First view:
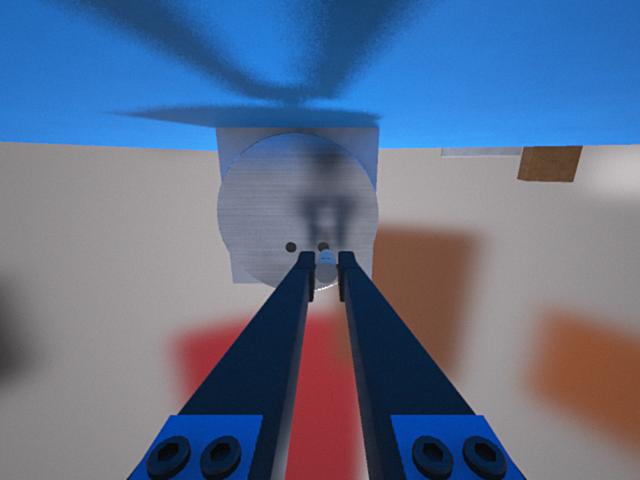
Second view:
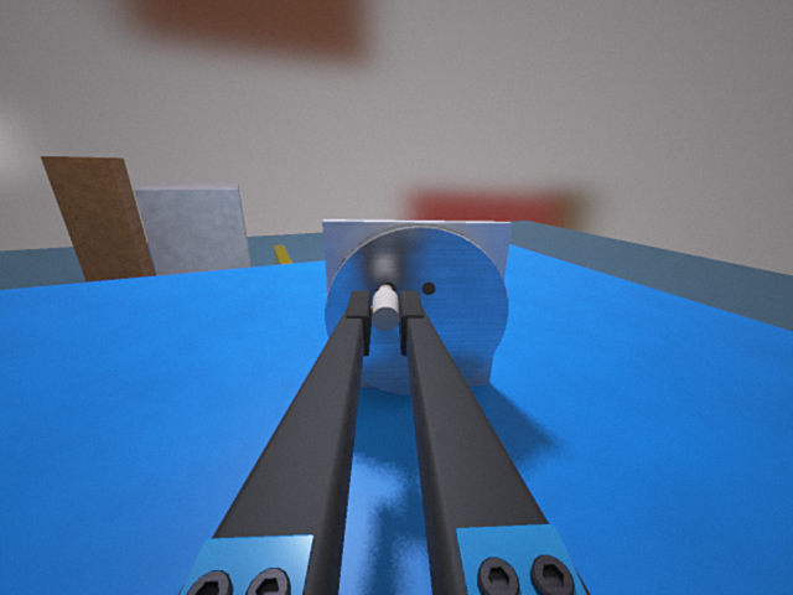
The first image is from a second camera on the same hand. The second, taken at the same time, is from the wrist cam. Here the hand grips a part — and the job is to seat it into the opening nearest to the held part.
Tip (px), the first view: (326, 254)
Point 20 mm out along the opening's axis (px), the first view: (322, 257)
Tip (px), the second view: (385, 290)
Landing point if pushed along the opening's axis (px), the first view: (326, 250)
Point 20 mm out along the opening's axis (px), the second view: (389, 302)
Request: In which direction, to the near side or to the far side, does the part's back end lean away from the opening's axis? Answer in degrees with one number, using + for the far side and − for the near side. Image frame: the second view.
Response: 2
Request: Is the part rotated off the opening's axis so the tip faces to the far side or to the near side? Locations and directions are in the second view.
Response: Near side
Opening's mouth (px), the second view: (389, 288)
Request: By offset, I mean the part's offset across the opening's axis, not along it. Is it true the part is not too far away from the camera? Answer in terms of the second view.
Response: Yes
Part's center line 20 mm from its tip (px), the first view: (326, 264)
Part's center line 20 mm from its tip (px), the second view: (385, 306)
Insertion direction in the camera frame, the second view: [-0.06, -0.38, 0.92]
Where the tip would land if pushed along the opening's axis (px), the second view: (385, 285)
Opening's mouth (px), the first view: (323, 247)
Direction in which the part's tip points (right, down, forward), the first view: [0.00, -0.27, 0.96]
